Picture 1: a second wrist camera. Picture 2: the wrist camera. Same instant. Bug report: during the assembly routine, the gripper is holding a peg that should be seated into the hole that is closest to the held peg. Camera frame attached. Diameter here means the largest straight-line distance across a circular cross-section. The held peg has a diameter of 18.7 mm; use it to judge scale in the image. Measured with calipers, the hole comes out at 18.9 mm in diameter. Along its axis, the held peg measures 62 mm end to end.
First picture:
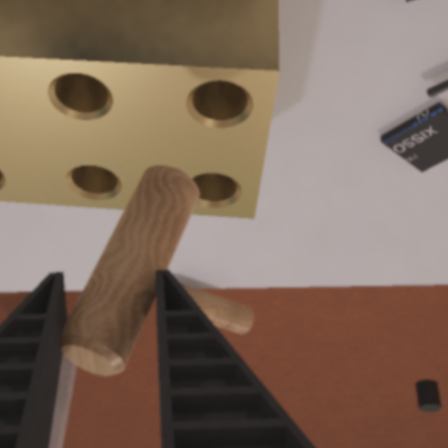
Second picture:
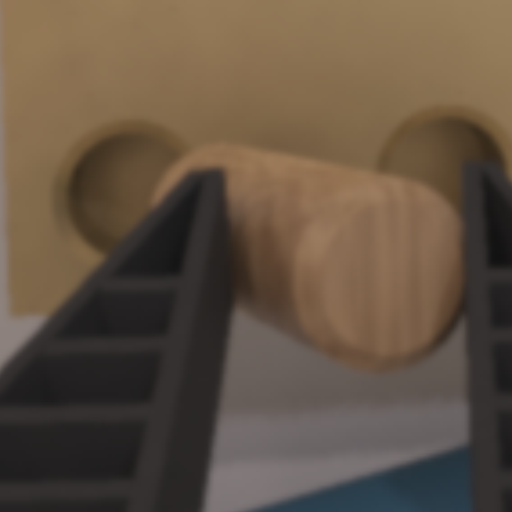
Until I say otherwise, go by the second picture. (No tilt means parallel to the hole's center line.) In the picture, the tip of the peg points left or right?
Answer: left
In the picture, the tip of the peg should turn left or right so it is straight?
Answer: right
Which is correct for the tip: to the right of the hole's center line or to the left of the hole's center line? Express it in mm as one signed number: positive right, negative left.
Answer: 12.9
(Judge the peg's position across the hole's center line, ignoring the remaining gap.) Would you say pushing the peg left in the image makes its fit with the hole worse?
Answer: No
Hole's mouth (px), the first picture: (219, 105)
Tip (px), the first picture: (172, 181)
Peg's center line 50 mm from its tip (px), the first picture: (107, 319)
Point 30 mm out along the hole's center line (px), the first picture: (215, 174)
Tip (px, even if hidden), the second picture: (218, 216)
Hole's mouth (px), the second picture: (130, 197)
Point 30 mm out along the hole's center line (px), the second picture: (118, 217)
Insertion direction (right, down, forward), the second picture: [-0.14, 0.04, 0.99]
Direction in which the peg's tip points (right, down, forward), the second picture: [-0.39, 0.04, 0.92]
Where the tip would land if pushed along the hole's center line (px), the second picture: (218, 193)
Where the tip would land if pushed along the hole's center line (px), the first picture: (181, 102)
